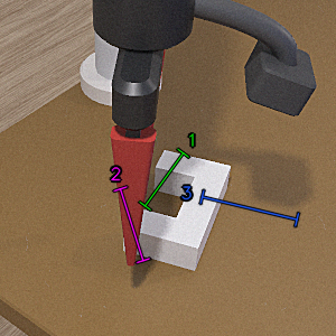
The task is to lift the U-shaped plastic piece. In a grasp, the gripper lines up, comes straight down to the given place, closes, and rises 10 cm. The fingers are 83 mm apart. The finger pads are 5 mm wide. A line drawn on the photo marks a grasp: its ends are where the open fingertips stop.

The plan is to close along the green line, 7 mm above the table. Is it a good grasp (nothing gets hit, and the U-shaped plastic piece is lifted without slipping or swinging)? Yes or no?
Yes
